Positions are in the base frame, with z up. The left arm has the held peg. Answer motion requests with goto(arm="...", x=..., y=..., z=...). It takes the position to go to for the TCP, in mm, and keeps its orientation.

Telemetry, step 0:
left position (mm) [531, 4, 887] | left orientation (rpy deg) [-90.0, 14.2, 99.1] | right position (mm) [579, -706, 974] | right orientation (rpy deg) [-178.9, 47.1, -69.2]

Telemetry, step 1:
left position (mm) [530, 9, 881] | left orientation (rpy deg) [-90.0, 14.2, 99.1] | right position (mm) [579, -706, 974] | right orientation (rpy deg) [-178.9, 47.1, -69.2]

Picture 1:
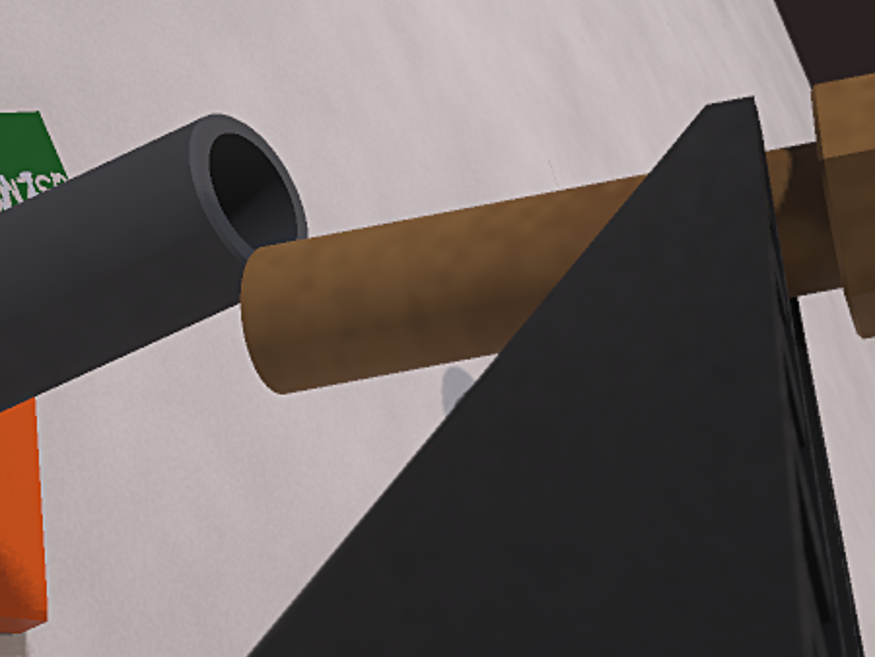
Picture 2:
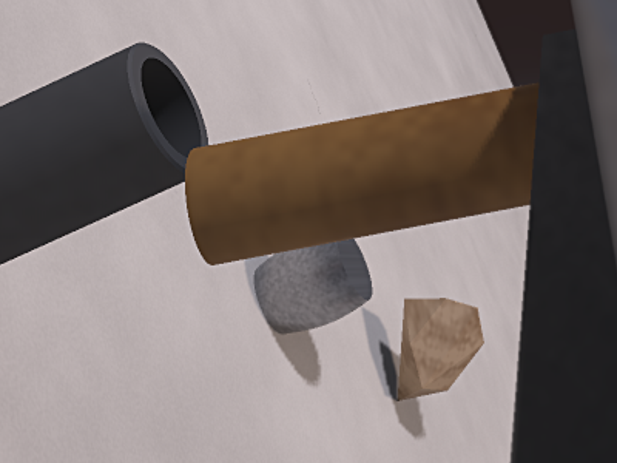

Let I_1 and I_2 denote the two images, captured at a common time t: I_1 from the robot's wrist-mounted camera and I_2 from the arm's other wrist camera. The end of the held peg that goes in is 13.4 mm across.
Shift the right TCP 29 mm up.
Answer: goto(arm="right", x=579, y=-706, z=1003)
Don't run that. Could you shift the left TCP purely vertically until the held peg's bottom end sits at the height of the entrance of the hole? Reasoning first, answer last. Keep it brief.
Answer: Now at [530, 9, 881]
Move by [0, 0, -4]
x: 530 + 0 = 530
y: 9 + 0 = 9
z: 881 - 4 = 877
So: goto(arm="left", x=530, y=9, z=877)
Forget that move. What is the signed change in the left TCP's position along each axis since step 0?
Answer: [-1, 5, -6]
